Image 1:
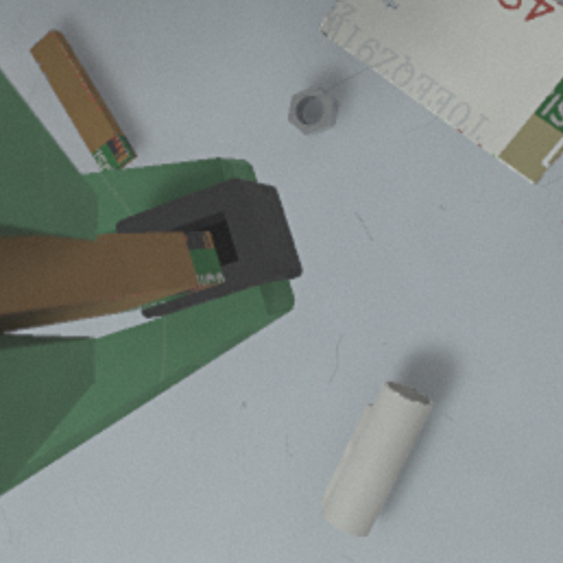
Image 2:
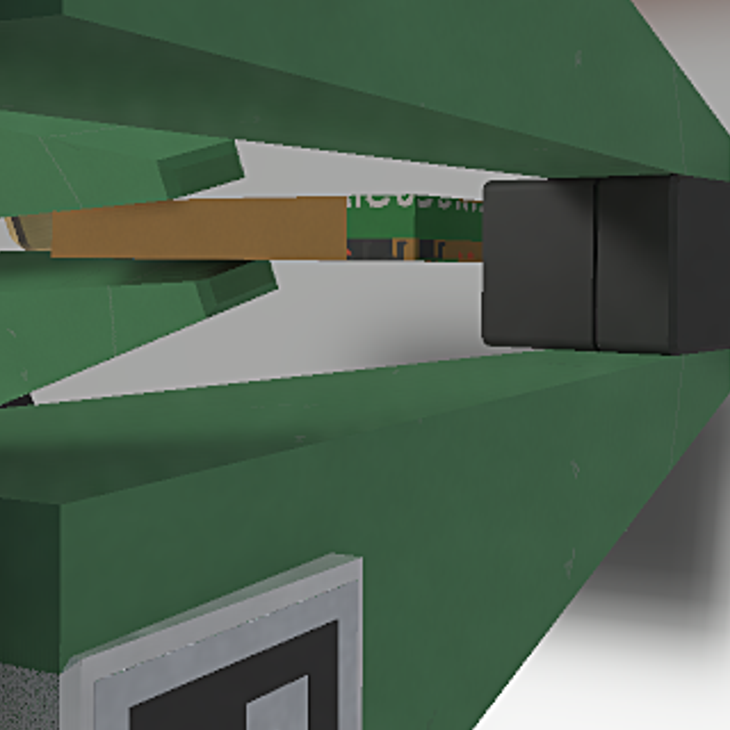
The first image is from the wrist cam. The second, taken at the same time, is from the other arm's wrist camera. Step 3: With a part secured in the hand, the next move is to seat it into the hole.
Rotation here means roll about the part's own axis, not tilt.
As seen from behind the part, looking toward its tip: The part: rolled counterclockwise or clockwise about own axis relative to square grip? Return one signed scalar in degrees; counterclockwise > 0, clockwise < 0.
19
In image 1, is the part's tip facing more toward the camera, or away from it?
Away
